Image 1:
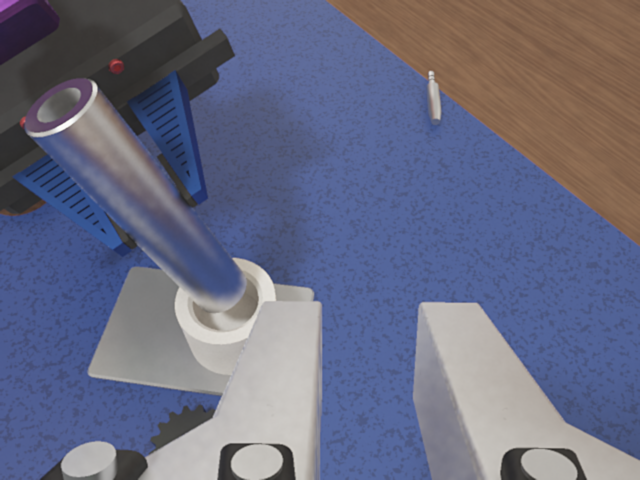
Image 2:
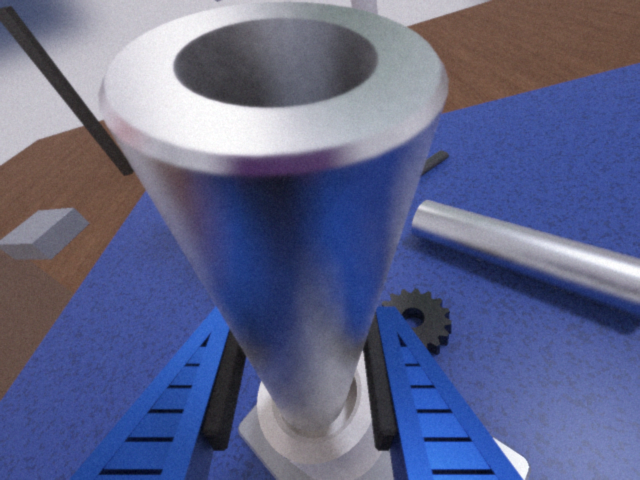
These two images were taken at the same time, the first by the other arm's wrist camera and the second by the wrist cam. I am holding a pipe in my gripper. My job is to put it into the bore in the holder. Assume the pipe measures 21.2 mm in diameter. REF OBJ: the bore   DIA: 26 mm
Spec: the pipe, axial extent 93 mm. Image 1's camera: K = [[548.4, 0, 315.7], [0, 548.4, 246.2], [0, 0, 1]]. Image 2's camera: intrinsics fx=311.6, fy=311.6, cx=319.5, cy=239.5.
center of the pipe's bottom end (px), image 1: (221, 288)
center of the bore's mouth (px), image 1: (225, 298)
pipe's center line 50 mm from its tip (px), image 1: (150, 209)
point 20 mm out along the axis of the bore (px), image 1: (217, 270)
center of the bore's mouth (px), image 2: (315, 389)
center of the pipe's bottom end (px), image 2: (311, 390)
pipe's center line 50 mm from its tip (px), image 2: (304, 325)
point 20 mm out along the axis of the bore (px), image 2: (295, 361)
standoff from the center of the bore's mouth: 5 mm
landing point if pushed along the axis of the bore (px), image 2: (315, 395)
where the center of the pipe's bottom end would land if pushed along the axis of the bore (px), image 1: (223, 295)

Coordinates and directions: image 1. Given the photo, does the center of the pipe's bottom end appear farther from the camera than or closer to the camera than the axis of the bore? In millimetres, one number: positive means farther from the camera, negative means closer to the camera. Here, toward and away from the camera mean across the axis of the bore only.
2

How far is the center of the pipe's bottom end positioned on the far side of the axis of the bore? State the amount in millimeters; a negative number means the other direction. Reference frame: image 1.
2

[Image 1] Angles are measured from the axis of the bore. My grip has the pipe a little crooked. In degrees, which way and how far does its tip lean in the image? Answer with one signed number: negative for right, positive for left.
-16°

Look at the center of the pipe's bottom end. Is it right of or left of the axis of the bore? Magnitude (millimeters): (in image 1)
0 mm

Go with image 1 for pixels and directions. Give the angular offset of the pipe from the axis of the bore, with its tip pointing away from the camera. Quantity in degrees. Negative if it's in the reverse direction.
-6

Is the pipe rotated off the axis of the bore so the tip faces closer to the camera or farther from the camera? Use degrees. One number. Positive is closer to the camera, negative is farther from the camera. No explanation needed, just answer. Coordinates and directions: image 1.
6

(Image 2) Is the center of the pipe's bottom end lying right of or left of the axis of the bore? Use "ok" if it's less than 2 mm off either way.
ok
